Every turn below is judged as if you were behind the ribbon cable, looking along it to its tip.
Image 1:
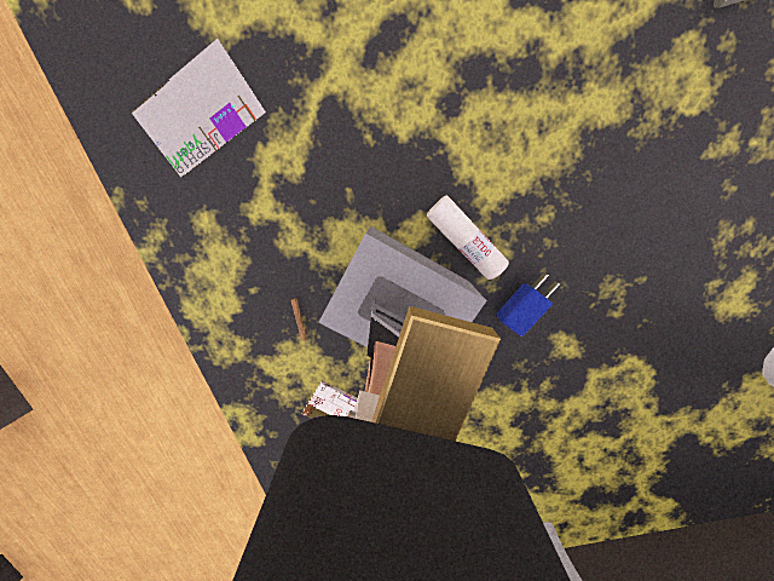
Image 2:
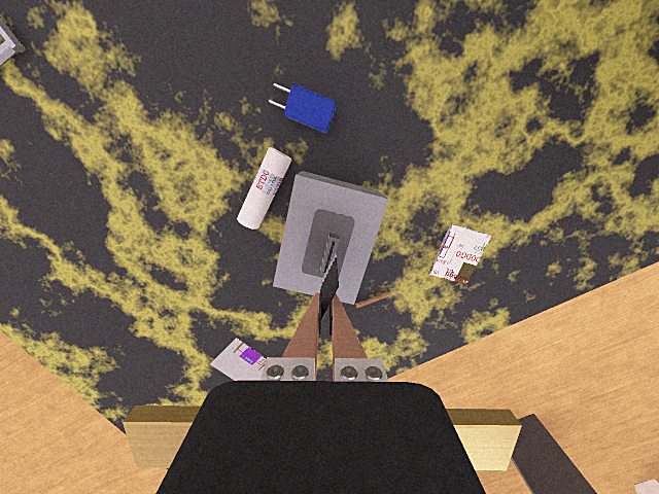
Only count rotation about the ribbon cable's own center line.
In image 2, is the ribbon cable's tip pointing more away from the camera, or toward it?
Away

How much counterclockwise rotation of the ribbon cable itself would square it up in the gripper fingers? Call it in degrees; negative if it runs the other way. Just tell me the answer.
+23
